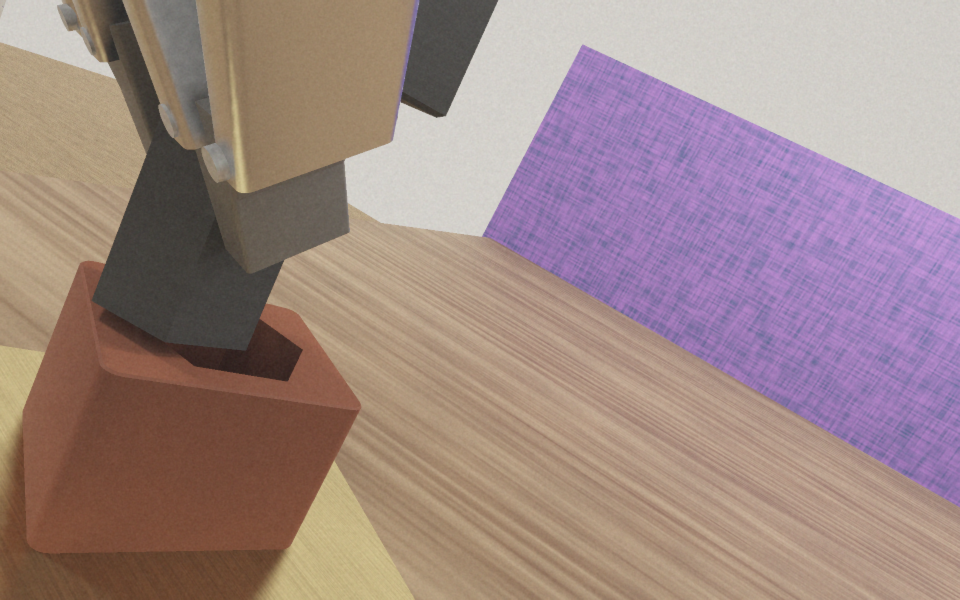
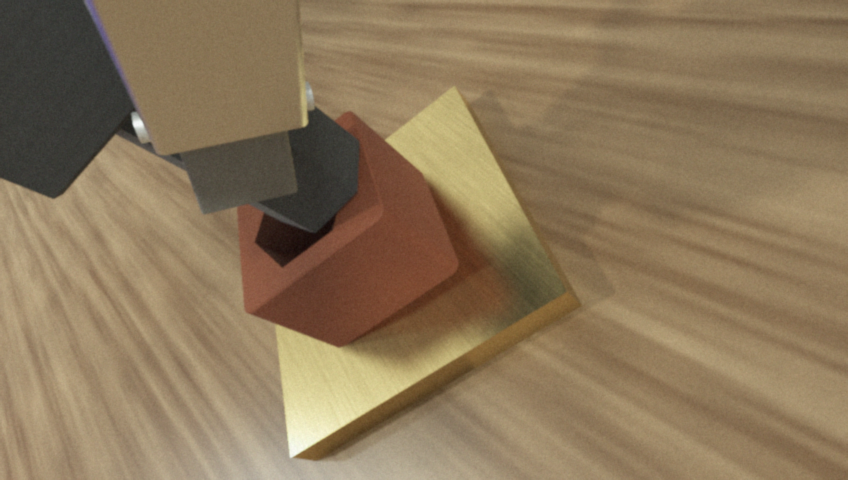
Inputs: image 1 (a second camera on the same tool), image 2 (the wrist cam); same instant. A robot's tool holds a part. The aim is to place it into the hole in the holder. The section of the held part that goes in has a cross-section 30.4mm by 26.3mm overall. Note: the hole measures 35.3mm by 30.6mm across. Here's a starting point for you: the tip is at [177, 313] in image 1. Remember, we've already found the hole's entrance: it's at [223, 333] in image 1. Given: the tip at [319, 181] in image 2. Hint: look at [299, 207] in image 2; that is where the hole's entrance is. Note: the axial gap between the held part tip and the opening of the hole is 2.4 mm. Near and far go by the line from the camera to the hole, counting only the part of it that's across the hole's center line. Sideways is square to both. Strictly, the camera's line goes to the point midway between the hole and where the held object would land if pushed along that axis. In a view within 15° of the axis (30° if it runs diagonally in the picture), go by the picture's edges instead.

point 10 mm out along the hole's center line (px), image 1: [242, 289]
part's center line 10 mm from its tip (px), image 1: [197, 265]
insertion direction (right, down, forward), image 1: [-0.46, 0.86, 0.20]
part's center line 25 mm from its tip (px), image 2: [243, 132]
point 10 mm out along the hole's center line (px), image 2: [271, 189]
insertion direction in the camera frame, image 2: [0.56, 0.41, 0.72]
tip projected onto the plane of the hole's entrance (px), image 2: [325, 186]
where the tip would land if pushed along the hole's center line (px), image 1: [173, 323]
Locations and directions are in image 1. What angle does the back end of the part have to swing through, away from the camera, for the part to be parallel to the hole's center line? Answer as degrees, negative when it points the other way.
-3
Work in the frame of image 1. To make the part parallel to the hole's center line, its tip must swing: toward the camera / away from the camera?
away
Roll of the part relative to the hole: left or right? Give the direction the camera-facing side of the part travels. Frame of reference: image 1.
right
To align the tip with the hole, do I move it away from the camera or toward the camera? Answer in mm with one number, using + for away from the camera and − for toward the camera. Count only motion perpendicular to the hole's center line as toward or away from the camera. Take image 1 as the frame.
+4
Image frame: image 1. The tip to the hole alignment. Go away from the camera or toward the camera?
away
